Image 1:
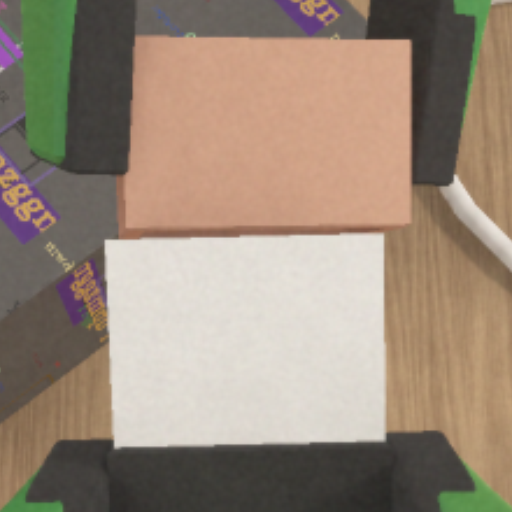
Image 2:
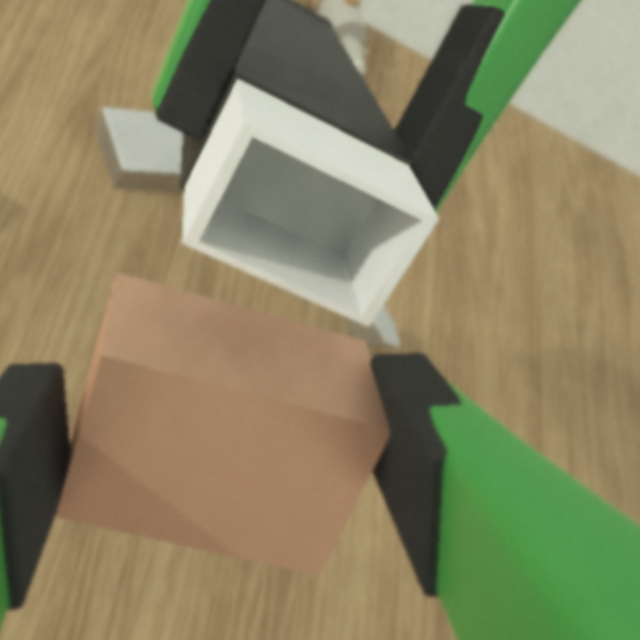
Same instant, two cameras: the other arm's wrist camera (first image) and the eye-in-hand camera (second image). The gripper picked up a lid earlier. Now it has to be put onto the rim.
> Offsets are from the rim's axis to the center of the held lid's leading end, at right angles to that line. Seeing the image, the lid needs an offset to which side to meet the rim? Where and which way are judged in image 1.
The left
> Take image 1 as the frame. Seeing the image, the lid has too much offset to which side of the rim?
The right
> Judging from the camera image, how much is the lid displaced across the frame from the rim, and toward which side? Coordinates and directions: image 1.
1.2 mm toward the right
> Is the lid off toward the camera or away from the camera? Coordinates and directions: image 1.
away from the camera
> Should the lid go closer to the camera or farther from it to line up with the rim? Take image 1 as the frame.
Closer
